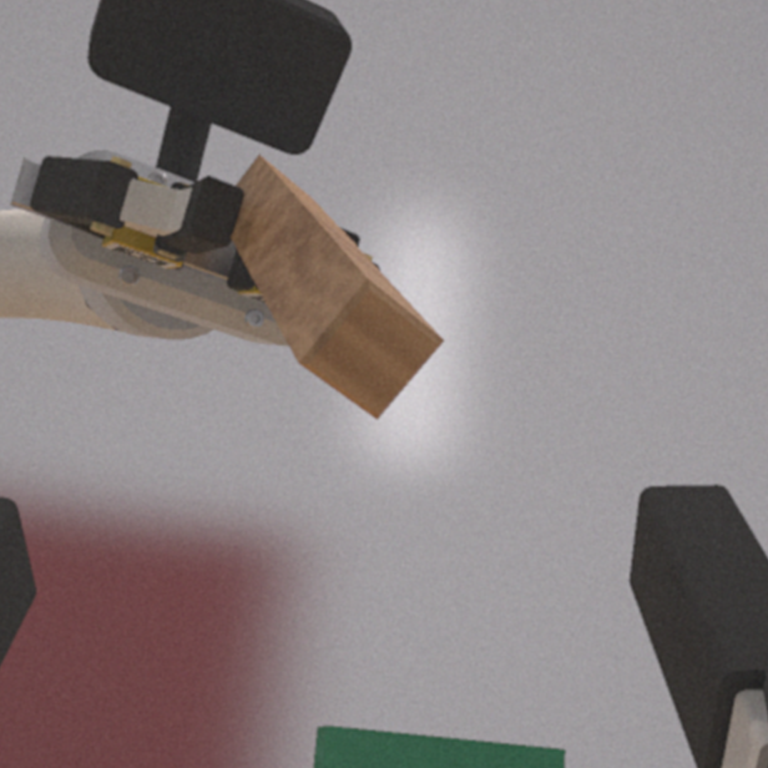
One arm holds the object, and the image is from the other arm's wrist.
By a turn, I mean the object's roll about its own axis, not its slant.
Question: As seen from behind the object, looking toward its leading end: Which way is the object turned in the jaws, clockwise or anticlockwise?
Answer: Anticlockwise
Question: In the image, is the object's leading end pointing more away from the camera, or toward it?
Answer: Toward
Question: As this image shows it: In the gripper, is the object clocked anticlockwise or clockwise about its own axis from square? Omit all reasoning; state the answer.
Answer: Clockwise
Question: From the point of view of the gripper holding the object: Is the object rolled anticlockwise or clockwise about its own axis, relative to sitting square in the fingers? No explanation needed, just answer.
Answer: Anticlockwise
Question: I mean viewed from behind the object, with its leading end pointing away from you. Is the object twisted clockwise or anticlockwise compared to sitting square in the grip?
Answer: Anticlockwise
